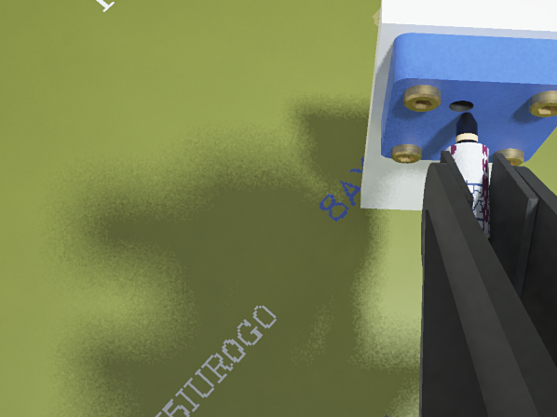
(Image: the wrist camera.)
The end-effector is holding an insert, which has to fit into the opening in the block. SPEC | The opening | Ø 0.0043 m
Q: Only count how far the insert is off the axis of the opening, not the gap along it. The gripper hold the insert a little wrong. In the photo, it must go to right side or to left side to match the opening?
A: Left side
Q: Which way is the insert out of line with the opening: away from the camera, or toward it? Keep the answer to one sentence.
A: It is out of line away from the camera.
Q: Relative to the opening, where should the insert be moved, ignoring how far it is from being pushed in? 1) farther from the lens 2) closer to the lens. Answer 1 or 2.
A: 2
